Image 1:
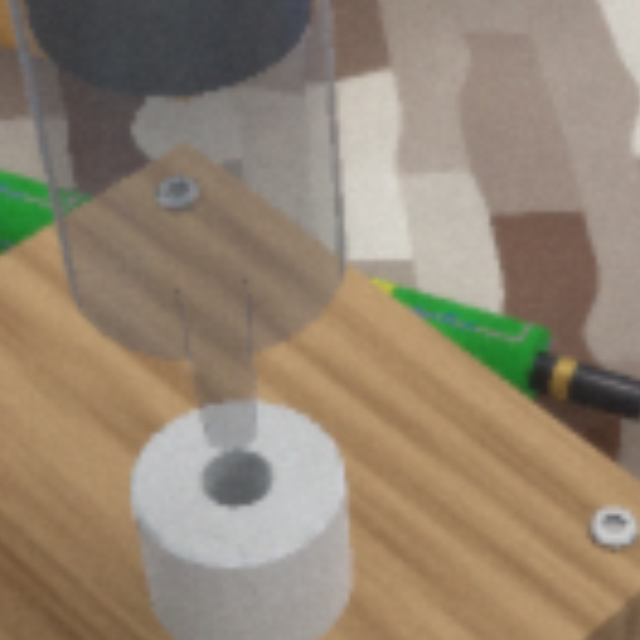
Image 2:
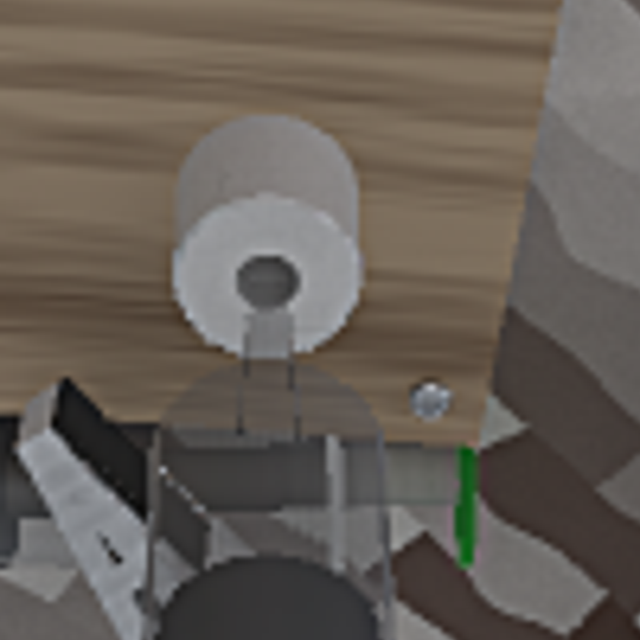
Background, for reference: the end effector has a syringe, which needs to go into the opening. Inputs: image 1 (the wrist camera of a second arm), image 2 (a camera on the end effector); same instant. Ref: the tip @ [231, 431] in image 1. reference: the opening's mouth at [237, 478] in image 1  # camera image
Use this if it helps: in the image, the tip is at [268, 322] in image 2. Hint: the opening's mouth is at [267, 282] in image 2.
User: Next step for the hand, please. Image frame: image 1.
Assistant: It's lined up and straight, so slide it straight in.
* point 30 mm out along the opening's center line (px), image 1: [198, 192]
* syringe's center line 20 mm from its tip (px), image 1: [205, 240]
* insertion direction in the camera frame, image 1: [-0.04, 0.63, 0.78]
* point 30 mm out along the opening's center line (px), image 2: [267, 504]
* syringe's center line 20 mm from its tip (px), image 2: [268, 471]
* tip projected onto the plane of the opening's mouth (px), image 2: [268, 283]
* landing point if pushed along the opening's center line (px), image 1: [238, 479]
